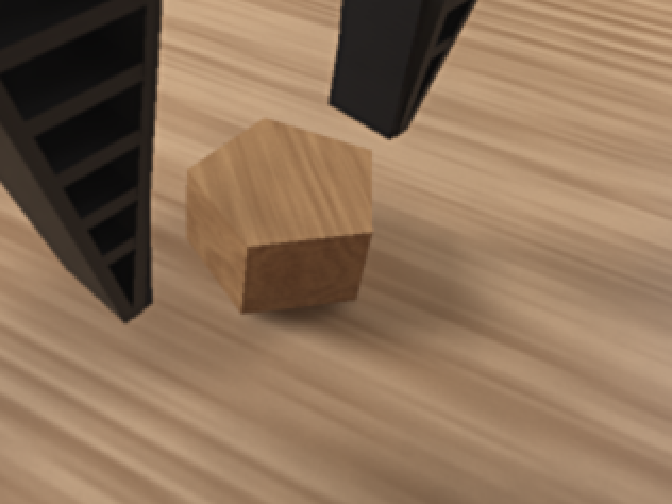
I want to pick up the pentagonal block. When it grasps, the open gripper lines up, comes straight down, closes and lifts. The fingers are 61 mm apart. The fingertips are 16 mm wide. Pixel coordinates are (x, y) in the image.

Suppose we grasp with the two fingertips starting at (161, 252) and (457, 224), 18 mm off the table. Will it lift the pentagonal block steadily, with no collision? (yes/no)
yes
